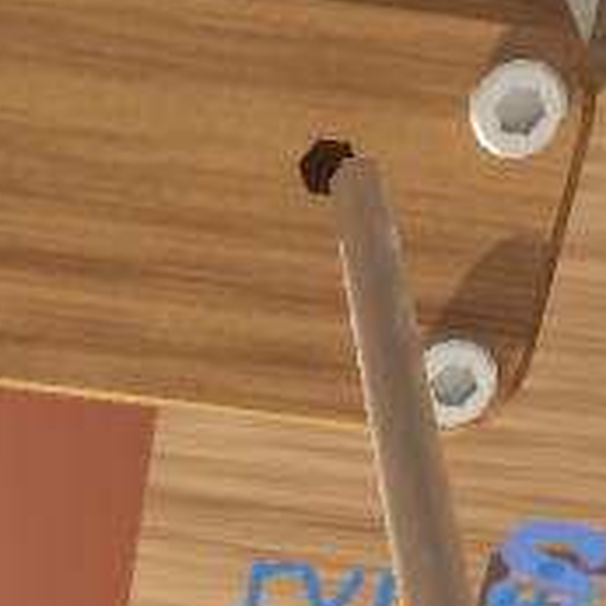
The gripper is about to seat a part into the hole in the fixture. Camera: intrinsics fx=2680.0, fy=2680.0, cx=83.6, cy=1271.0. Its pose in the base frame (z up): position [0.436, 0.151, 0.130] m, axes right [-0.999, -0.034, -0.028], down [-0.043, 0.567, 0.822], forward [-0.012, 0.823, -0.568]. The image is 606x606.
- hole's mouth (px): (328, 168)
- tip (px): (357, 181)
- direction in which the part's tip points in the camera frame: [0.00, -0.69, 0.73]
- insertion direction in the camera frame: [0.00, -0.69, 0.73]
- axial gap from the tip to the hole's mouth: 5.3 mm
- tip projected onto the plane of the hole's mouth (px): (351, 149)

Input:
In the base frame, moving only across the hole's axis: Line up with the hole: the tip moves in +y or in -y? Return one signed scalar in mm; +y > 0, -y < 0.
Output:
1.2

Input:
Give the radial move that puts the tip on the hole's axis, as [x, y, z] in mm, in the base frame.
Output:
[1.3, 1.2, 0.3]

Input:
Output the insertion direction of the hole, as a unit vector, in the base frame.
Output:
[0.02, 0.21, -0.98]

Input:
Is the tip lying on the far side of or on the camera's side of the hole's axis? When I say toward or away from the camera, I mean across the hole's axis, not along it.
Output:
camera's side

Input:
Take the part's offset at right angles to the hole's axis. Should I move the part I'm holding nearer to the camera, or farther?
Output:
I should move it farther.

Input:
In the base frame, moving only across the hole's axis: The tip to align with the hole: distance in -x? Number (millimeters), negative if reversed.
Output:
-1.3

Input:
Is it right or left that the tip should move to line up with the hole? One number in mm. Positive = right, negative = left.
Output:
-1.6
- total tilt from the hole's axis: 0°
